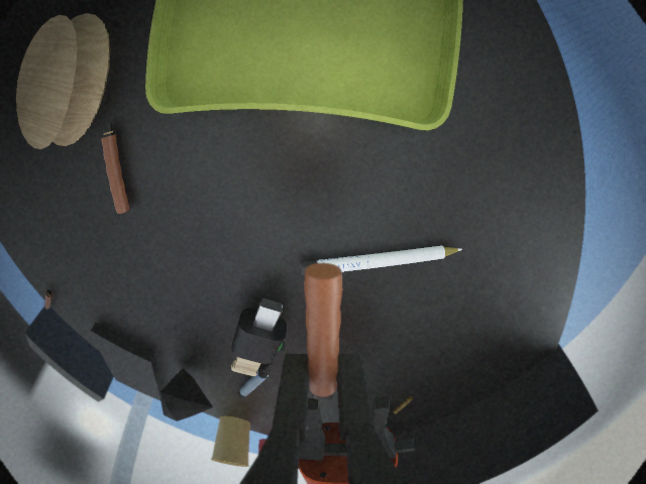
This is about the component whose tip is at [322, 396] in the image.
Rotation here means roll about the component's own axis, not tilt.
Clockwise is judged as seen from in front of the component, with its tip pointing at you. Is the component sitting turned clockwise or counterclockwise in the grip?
counterclockwise

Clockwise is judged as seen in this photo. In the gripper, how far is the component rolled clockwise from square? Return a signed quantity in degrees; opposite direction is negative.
+8.7

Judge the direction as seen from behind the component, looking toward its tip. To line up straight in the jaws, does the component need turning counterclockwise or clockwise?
counterclockwise
